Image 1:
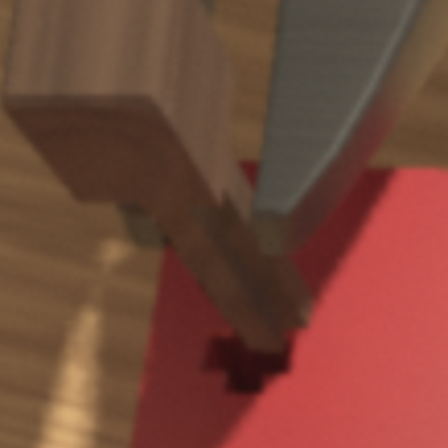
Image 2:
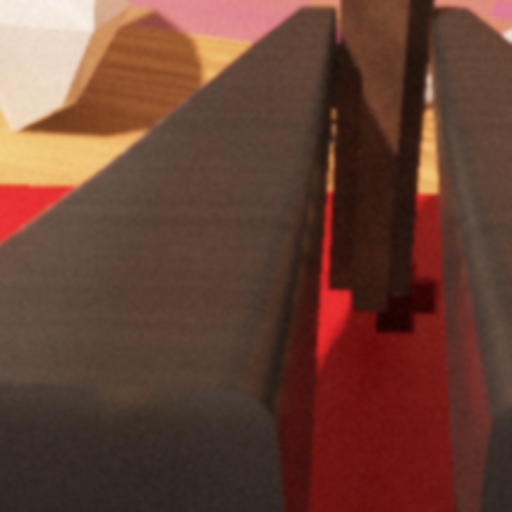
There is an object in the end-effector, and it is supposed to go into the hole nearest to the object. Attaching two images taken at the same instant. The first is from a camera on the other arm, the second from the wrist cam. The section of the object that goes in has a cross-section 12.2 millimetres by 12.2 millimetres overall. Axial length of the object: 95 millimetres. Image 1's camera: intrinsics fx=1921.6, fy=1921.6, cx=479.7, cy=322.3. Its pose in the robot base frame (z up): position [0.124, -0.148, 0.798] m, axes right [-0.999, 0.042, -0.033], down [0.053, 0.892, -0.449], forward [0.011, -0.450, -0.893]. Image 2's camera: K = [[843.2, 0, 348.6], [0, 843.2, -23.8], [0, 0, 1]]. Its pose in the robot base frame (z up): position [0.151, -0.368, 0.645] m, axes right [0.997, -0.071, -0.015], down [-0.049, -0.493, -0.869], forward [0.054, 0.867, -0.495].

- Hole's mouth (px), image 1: x=248, y=353
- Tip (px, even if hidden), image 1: x=272, y=312
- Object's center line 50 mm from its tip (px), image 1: x=192, y=189
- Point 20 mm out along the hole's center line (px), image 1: x=228, y=292
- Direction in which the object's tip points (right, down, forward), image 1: [0.10, 0.31, 0.95]
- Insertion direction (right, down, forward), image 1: [0.03, 0.45, 0.89]
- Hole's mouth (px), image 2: x=394, y=294
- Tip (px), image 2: x=367, y=284
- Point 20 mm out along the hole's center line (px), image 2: x=396, y=201
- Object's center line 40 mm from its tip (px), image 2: x=384, y=45
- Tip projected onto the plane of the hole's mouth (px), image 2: x=368, y=314
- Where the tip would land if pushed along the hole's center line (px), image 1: x=277, y=332
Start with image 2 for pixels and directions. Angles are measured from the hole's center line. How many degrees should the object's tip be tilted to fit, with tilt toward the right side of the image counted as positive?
3°
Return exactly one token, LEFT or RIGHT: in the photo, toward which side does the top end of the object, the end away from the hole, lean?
RIGHT
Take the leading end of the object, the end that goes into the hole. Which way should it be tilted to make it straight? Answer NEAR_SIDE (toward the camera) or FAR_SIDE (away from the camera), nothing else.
FAR_SIDE
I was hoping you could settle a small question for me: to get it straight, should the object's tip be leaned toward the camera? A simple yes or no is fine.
No
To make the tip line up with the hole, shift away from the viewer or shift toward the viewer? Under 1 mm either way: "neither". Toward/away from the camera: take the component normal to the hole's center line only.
Away
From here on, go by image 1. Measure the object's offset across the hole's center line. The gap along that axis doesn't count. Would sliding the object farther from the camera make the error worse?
Yes
